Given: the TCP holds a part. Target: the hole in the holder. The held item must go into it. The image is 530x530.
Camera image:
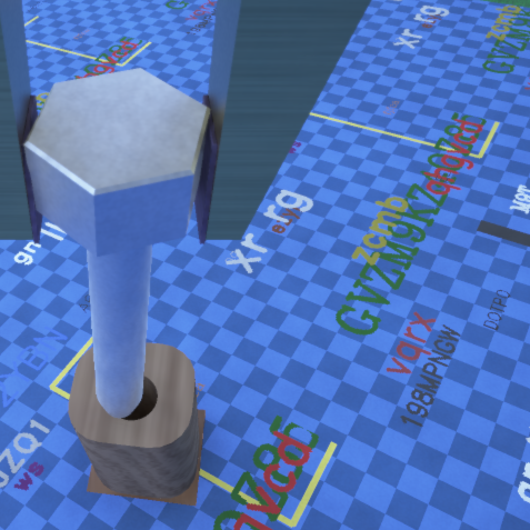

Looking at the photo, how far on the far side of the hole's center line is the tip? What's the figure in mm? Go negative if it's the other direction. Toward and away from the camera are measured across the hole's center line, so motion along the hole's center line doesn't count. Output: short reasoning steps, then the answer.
Tip at (119, 403), hole at (132, 396)
Gap along the axis ≈ 1.6 mm
Pushed straight in, it lands at (120, 406)
Its miss has a component of 5.6 px closer to the camera
Scale that way ≈ 3.75 px/mm
Offset = 5.6 / 3.75 = 1.5 mm
Answer: -1.5
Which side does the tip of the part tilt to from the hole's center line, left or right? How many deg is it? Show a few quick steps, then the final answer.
Tip at (119, 403)
50 mm back along its center line: (119, 284)
If it were straight, that would be at (83, 290)
The difference has a component of 35.8 px right
At about 5.56 px/mm, that's 35.8 / 5.56 = 6.4 mm
Its rear end leans asin(6.4 / 50) = 7° that way, so its tip points left
Answer: Left, 7°
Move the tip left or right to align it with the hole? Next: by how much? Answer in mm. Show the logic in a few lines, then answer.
Tip at (119, 403), hole at (132, 396)
Gap along the axis ≈ 1.6 mm
Pushed straight in, it lands at (120, 406)
Its miss has a component of 14.3 px left
Scale that way ≈ 4.06 px/mm
Offset = 14.3 / 4.06 = 3.5 mm
Answer: Right, 3.5 mm
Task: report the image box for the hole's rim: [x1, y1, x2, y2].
[107, 373, 157, 420]
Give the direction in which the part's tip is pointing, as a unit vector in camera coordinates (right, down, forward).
[0.00, 0.59, 0.81]
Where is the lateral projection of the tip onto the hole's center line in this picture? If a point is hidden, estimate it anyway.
(131, 393)
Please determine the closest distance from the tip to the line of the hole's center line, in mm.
3.8 mm
